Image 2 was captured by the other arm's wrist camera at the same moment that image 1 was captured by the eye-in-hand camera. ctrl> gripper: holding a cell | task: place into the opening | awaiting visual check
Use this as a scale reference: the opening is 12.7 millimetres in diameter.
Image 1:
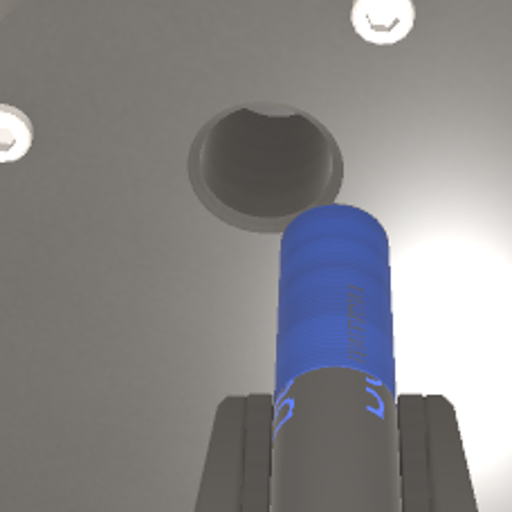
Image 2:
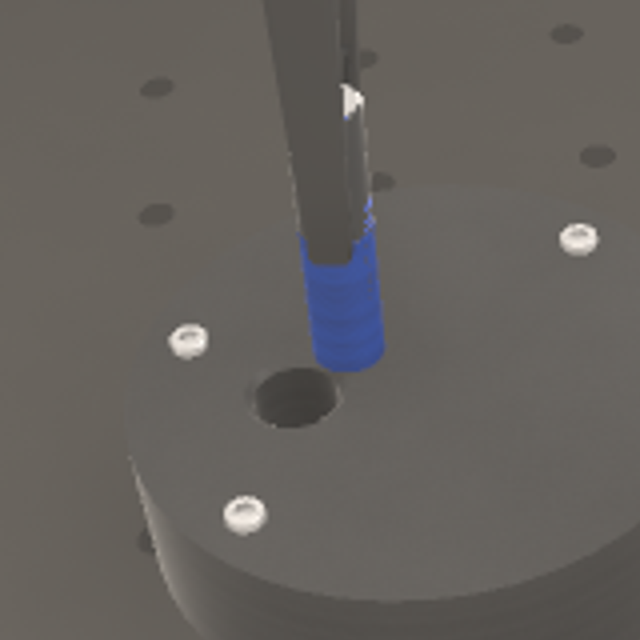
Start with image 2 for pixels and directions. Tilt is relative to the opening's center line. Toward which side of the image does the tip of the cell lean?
Left
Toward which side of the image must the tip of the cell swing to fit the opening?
Right
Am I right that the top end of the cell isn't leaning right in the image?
No
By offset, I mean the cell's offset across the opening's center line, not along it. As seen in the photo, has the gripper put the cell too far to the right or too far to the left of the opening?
It has put it too far to the right.
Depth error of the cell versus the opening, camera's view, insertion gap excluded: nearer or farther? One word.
farther
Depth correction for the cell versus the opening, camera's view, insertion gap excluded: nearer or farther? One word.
nearer
